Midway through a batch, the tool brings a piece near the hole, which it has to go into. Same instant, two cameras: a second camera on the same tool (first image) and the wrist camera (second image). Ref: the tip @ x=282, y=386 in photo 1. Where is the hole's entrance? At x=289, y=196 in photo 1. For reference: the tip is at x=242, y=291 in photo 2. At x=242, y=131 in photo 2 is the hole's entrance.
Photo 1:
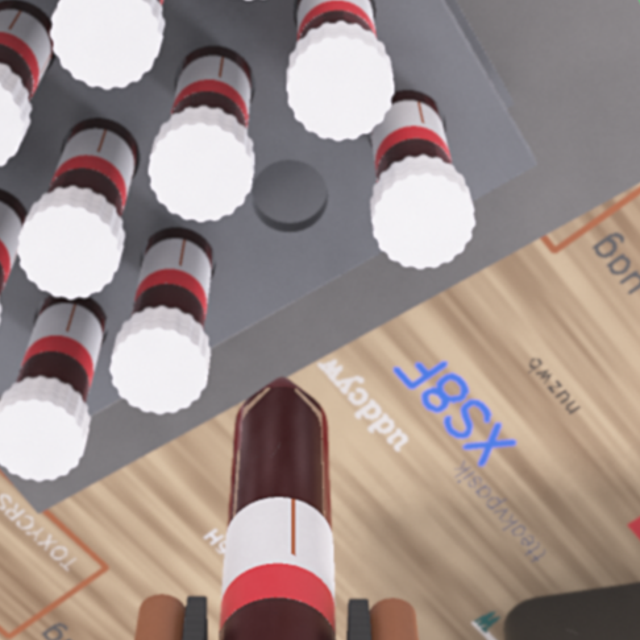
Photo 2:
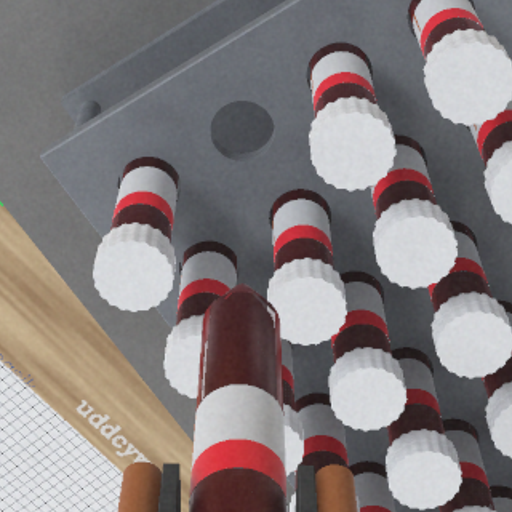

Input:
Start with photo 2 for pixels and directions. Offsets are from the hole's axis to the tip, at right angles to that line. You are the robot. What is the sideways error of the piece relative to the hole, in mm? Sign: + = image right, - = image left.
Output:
+0.6 mm
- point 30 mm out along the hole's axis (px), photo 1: x=288, y=263
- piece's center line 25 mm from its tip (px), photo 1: x=280, y=480
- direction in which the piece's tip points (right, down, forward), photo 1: [-0.01, -0.49, 0.87]
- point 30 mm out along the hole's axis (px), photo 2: x=241, y=186
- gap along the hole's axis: 73.4 mm
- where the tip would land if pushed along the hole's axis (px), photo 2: x=245, y=132
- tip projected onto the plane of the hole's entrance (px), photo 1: x=286, y=195

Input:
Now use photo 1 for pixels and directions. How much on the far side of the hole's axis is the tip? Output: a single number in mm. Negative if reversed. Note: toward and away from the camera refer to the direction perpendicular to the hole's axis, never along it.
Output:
-0.3
